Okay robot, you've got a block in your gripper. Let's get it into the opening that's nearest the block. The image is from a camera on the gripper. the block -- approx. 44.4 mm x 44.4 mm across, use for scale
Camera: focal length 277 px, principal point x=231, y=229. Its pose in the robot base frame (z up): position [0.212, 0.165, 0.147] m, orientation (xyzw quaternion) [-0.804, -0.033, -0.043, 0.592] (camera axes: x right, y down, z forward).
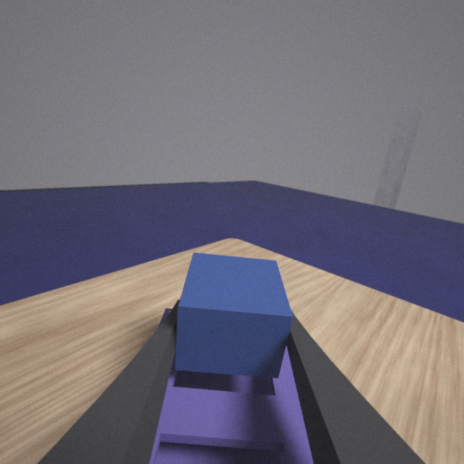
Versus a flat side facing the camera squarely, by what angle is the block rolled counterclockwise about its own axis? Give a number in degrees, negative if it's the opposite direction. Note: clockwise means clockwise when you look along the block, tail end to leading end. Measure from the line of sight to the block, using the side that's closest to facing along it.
5
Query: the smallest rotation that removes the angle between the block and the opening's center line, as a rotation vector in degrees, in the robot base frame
[-5, 0, 0]
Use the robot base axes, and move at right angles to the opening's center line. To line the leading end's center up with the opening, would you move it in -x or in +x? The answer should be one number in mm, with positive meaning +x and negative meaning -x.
-0.2
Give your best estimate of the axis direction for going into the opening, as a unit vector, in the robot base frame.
[0.00, 0.00, -1.00]
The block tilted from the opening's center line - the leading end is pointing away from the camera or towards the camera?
away
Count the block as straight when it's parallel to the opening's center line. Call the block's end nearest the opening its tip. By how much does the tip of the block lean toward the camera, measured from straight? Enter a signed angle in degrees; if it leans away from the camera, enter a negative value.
-5°
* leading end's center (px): x=227, y=336
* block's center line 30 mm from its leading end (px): x=234, y=286
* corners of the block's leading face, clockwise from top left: x=190, y=304, x=266, y=311, x=278, y=379, x=175, y=370
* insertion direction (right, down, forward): [-0.11, 0.95, 0.30]
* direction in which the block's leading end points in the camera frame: [-0.11, 0.92, 0.38]
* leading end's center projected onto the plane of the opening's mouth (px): x=225, y=353
